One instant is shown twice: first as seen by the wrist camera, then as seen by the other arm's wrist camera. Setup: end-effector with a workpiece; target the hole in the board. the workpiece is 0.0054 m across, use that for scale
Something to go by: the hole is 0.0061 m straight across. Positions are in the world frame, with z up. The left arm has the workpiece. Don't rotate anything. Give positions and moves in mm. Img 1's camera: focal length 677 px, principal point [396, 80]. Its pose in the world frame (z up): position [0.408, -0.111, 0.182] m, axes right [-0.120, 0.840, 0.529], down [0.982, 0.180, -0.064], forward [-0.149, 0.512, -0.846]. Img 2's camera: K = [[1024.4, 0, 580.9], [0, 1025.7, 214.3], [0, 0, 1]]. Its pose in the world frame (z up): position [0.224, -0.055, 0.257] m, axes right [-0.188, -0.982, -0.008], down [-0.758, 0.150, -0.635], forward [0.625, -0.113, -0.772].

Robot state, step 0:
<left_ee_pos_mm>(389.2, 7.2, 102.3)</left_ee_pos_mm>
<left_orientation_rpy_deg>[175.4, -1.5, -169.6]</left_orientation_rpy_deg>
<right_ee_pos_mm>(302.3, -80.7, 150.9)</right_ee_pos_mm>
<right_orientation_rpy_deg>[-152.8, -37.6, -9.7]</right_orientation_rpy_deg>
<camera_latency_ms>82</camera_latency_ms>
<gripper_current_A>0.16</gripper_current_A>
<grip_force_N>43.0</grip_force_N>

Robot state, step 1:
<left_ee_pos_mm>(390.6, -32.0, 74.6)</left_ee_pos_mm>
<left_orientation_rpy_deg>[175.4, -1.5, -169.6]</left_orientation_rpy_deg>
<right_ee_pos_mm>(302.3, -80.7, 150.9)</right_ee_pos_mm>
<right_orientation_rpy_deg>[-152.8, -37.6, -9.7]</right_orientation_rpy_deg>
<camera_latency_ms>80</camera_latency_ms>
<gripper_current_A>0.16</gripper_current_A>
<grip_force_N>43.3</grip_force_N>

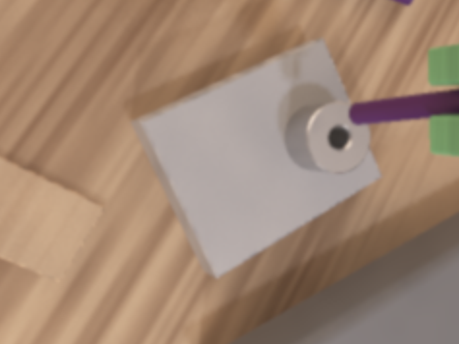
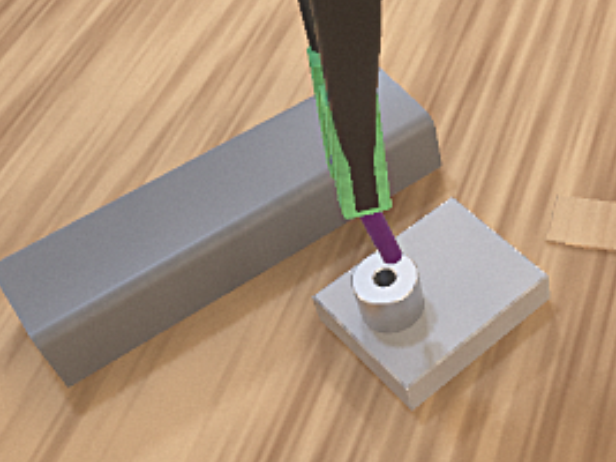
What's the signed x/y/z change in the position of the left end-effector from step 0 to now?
(1.4, -39.2, -27.7)
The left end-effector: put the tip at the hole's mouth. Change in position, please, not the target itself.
(5.2, 4.0, -15.2)
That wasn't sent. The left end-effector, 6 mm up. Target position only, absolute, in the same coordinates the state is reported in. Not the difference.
(390.6, -32.0, 80.6)
